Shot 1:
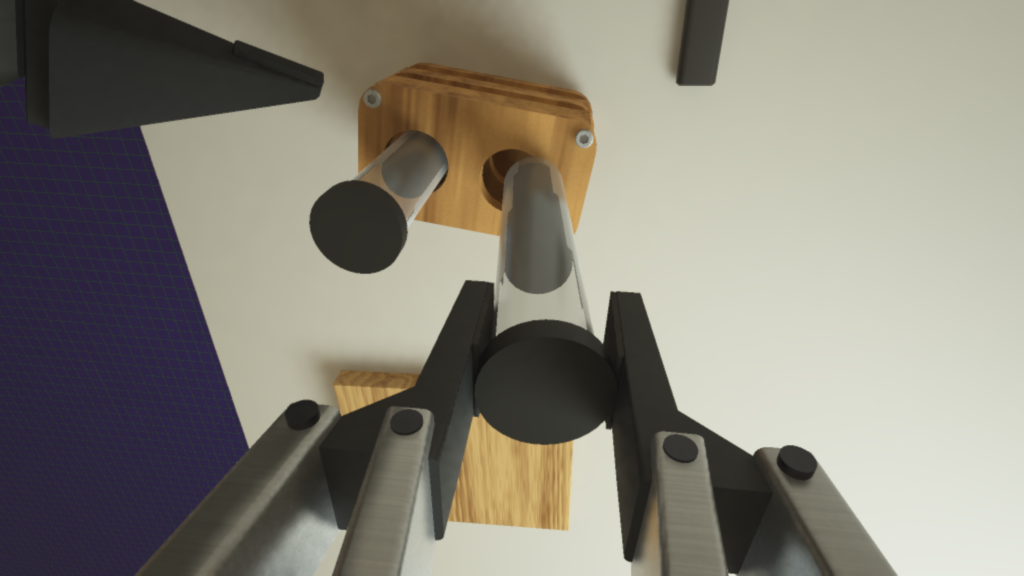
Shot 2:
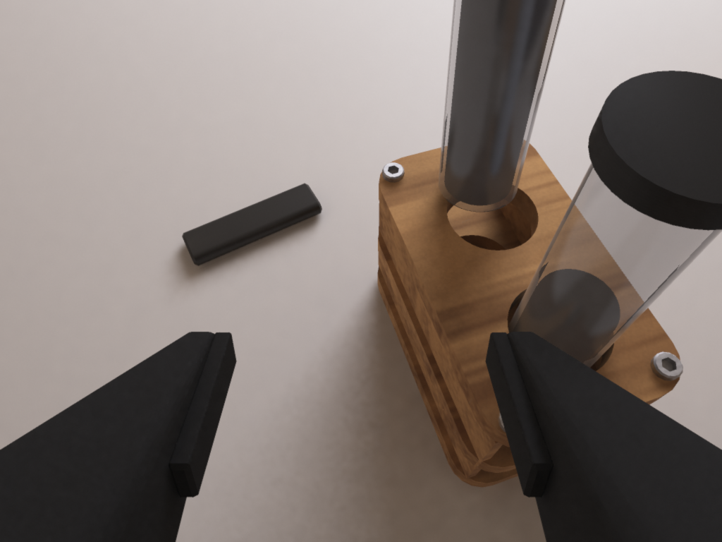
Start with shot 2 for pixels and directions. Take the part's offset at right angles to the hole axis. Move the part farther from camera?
No

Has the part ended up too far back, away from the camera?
Yes

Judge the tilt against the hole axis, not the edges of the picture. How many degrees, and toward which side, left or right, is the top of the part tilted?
3.6 degrees, left

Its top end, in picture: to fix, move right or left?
right

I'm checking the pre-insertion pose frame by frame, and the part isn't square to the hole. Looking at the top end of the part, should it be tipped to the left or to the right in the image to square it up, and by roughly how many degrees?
To the right, about 3.6°

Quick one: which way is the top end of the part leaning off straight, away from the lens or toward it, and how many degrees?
Away from the lens, 3.6°

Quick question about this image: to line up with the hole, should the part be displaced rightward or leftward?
It should be displaced rightward.
